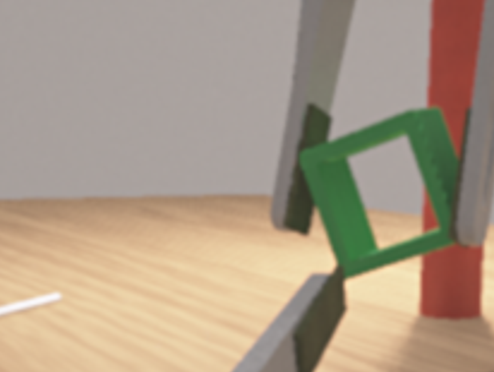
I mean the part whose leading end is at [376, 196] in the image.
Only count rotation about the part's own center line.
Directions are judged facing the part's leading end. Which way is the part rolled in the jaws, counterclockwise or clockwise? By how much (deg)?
21.1 degrees counterclockwise
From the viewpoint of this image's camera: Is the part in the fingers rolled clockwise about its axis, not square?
no
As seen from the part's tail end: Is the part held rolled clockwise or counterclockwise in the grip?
clockwise
